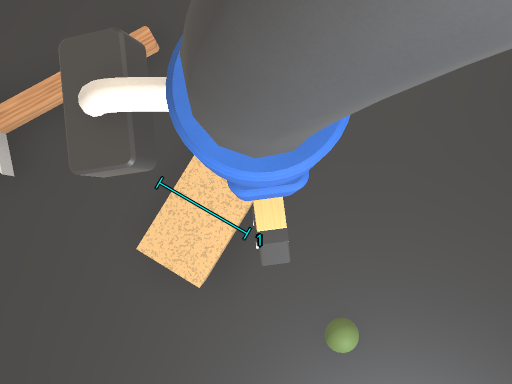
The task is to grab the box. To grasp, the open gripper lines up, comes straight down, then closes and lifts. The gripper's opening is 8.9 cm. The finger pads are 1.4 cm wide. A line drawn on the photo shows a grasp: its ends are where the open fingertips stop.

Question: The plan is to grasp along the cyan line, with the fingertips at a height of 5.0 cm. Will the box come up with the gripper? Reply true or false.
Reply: true
